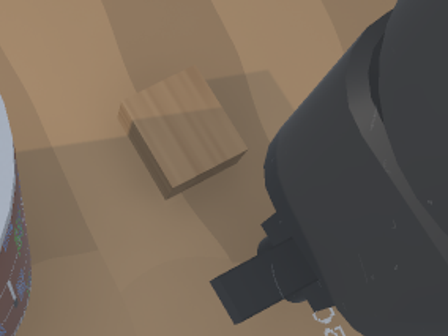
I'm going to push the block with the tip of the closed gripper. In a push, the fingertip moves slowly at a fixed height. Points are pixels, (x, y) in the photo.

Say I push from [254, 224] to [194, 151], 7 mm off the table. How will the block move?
It slides along with almost no turn.
